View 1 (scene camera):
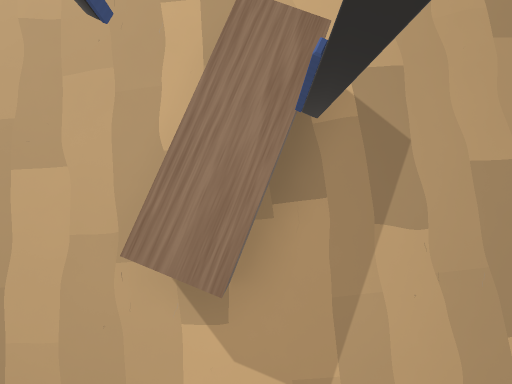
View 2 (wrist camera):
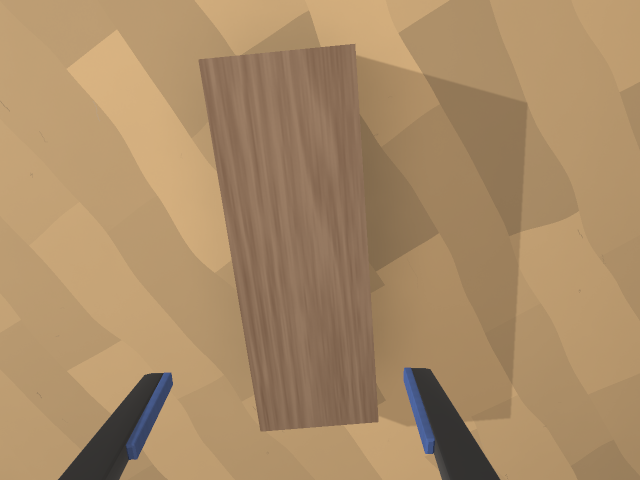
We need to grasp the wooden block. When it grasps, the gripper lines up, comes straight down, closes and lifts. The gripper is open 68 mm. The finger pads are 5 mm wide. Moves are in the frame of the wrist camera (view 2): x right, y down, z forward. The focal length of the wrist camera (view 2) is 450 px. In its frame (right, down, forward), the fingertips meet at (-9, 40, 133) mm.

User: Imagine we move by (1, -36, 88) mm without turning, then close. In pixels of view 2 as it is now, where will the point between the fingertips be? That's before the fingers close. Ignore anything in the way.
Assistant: (302, 248)

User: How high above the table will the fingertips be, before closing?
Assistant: 26 mm

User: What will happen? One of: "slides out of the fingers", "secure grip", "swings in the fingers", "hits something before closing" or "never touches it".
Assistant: secure grip
